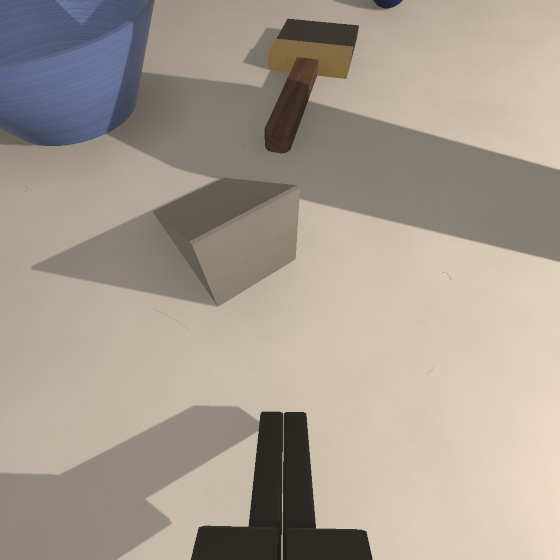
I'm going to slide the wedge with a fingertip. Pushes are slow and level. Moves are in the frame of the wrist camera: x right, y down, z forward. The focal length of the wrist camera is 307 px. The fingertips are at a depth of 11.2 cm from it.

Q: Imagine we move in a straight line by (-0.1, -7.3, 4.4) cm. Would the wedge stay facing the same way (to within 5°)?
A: No

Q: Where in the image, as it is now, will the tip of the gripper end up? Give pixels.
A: (280, 236)

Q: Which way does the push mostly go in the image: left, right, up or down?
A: up

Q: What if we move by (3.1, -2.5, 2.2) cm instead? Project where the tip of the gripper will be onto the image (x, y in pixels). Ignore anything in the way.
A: (352, 338)

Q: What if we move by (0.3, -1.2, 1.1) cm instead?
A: (291, 376)

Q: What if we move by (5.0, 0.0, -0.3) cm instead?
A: (422, 422)
